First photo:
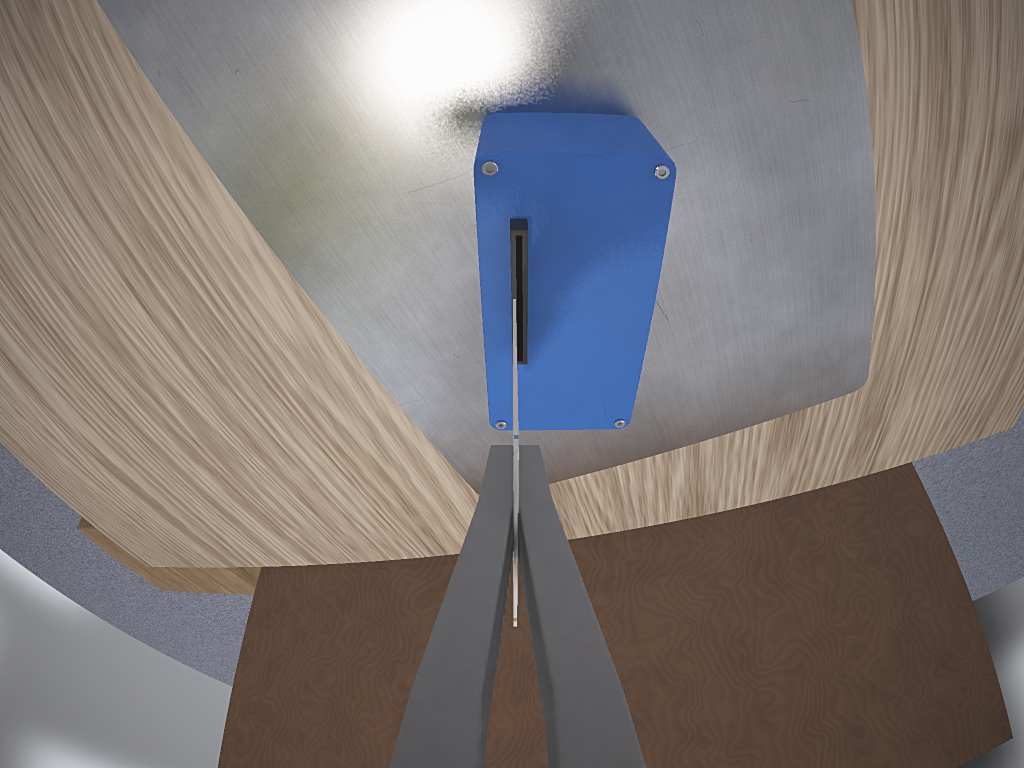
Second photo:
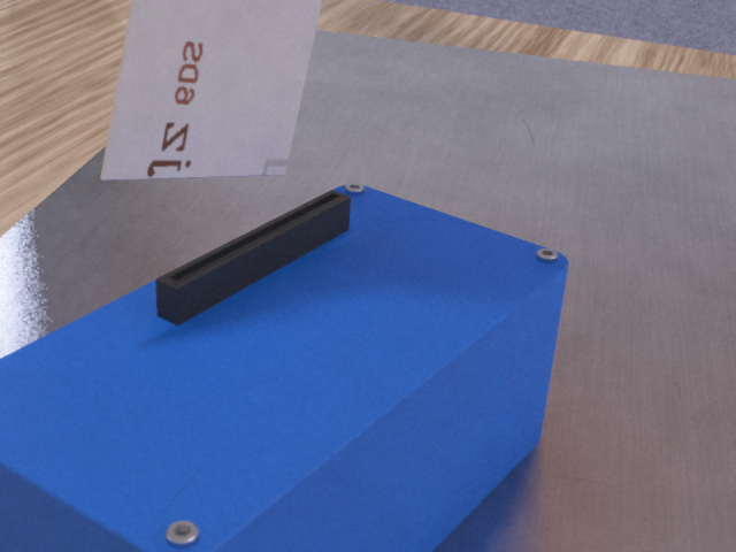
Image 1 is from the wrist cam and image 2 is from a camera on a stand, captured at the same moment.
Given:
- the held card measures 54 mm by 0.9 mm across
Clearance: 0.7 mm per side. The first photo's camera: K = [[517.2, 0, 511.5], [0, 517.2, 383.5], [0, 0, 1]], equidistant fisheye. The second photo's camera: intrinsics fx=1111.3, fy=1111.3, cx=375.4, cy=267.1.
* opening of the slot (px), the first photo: (519, 304)
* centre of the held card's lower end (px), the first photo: (514, 372)
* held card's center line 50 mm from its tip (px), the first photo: (514, 456)
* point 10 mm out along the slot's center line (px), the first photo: (519, 320)
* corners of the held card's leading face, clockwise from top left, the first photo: (513, 303), (515, 303), (515, 433), (512, 433)
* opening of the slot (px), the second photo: (261, 233)
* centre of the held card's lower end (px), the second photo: (201, 177)
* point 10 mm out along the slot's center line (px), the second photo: (261, 191)
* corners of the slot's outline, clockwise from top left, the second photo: (169, 276), (332, 193), (339, 196), (177, 280)
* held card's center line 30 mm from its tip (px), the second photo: (230, 29)
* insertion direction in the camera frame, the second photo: [-0.06, 0.88, 0.47]
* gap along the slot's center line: 18 mm
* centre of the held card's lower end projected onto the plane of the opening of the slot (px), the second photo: (202, 256)
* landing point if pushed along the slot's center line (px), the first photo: (514, 339)
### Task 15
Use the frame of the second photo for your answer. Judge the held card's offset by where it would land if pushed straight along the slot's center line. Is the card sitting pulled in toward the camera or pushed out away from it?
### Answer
Pulled in toward the camera, 11 mm.
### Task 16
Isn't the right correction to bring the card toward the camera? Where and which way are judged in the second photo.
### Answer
No
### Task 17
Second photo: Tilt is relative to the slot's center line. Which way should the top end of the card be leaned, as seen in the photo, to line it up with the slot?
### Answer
Left
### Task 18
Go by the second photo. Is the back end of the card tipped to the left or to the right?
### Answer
right
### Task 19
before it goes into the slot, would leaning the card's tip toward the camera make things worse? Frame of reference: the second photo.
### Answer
yes
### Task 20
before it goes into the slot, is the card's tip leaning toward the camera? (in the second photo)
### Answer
yes
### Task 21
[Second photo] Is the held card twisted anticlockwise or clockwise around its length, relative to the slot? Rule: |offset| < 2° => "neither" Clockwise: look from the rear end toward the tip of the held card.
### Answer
neither
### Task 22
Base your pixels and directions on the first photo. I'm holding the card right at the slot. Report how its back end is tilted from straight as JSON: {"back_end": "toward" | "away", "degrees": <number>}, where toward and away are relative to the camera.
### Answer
{"back_end": "toward", "degrees": 16}
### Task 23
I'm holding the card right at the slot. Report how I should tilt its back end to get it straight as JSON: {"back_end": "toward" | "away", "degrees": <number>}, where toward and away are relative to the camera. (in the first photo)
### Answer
{"back_end": "away", "degrees": 16}
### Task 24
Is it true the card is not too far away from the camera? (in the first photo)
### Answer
No
